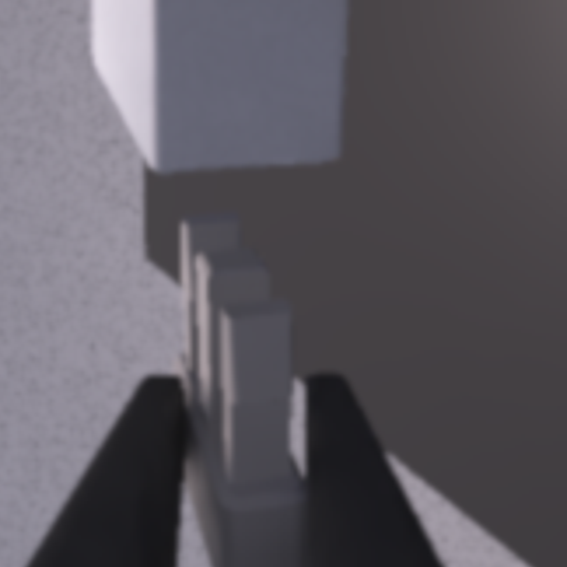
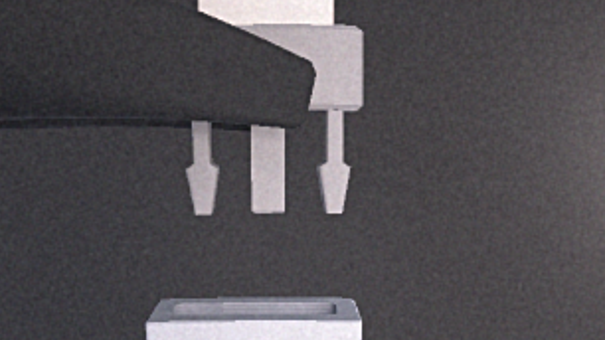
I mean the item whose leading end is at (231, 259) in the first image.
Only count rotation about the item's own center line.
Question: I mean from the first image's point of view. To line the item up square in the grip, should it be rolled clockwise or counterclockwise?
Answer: clockwise
